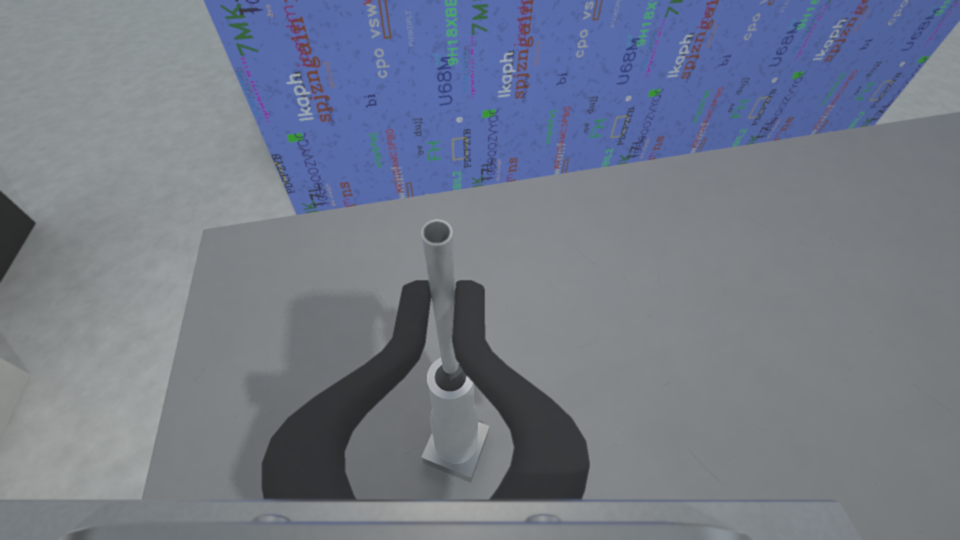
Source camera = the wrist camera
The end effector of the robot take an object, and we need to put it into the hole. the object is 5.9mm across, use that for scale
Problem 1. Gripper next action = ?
Tilt the object's rear end 11.1 degrees farther from the camera, pivoting on its leading end. Shift the object 2.3 mm closer to the camera. Then slide it straight in.
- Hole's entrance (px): (450, 376)
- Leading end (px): (450, 365)
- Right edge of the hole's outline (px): (466, 374)
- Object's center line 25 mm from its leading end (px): (448, 344)
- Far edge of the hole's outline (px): (449, 362)
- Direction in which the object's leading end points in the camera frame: [-0.03, 0.48, 0.87]
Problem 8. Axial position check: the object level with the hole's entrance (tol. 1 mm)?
No
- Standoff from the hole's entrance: 4.3 mm
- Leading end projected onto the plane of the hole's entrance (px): (450, 371)
